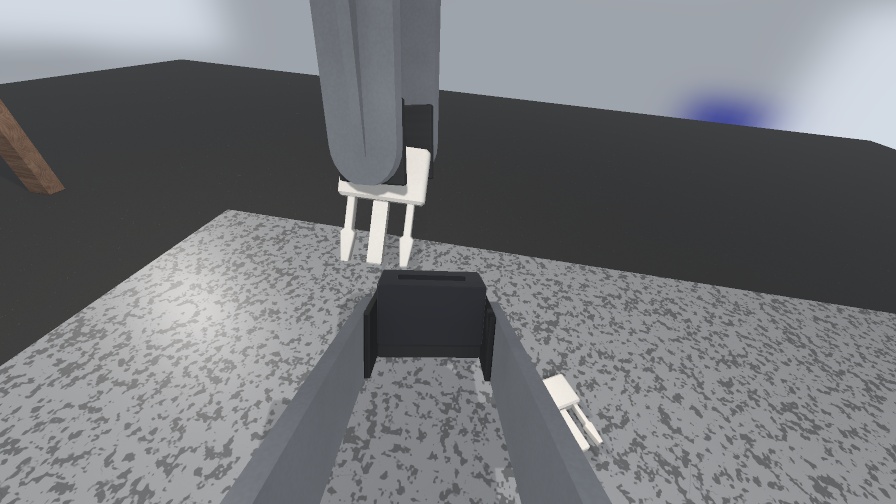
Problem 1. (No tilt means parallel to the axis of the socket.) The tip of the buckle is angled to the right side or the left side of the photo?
It is angled to the left side.

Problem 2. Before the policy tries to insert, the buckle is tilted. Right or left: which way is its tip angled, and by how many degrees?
Left, 6 degrees

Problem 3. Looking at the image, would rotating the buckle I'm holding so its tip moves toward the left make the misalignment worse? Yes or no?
Yes

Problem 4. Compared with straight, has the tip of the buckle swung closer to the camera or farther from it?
closer

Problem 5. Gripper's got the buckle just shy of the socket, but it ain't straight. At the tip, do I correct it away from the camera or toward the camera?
Away

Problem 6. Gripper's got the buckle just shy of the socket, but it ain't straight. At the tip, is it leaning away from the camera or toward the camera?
Toward

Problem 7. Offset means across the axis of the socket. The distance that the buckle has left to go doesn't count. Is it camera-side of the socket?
Yes.

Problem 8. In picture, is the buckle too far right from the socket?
No
